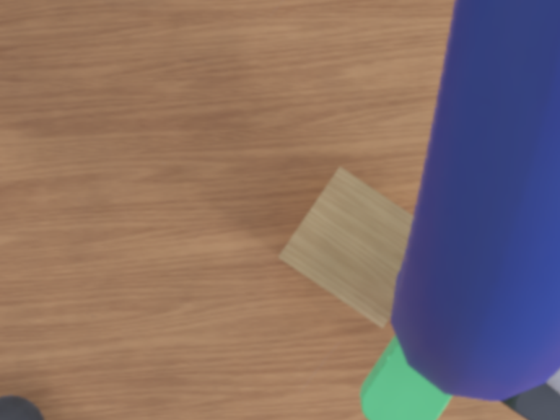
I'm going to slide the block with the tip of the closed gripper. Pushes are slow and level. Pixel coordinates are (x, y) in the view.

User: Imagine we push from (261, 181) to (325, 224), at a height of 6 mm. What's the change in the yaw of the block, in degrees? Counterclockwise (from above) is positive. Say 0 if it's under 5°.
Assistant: 0

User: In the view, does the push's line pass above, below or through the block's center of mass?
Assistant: Through it

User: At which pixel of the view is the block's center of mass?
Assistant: (360, 248)

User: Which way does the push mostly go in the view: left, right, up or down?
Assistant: right
